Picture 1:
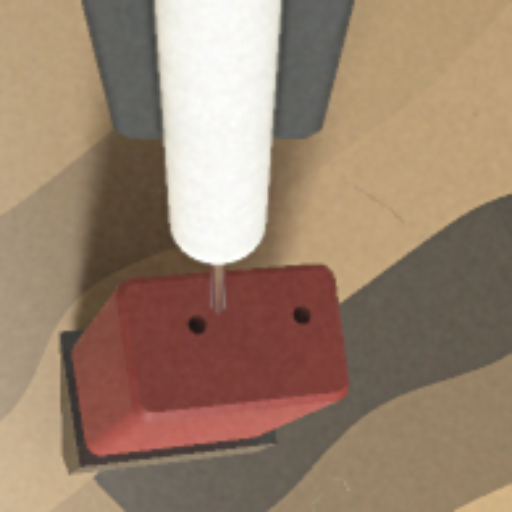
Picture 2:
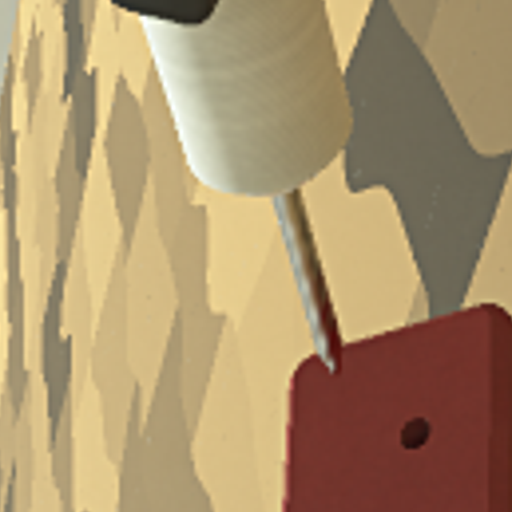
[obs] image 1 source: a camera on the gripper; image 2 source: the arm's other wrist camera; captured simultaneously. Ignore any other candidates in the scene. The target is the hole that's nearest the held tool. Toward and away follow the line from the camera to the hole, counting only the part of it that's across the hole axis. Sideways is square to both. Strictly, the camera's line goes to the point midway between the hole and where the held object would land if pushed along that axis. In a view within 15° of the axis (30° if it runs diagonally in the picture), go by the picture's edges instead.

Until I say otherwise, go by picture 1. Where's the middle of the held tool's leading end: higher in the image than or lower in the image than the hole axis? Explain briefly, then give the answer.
Tip at (217, 316), hole at (197, 324)
Gap along the axis ≈ 10.2 mm
Pushed straight in, it lands at (198, 332)
Its miss has a component of 7.7 px down in the image
Scale that way ≈ 7.14 px/mm
Offset = 7.7 / 7.14 = 1.1 mm
Answer: Lower
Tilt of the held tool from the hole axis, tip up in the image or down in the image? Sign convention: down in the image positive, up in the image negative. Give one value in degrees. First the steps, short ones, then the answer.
Tip at (217, 316)
50 mm back along its center line: (217, 48)
If it were straight, that would be at (363, 191)
The difference has a component of 142.6 px up in the image
At about 11.01 px/mm, that's 142.6 / 11.01 = 13.0 mm
Its back end leans asin(13.0 / 50) = 15° that way, so its tip points down in the image
Answer: +15
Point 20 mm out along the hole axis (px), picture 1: (237, 289)
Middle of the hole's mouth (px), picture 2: (415, 433)
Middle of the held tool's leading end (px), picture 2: (337, 375)
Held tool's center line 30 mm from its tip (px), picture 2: (241, 38)
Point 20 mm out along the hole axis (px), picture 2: (281, 306)
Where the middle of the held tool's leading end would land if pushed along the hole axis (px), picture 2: (403, 436)
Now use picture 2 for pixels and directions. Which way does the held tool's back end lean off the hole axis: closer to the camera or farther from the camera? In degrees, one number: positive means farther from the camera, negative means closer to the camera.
-1
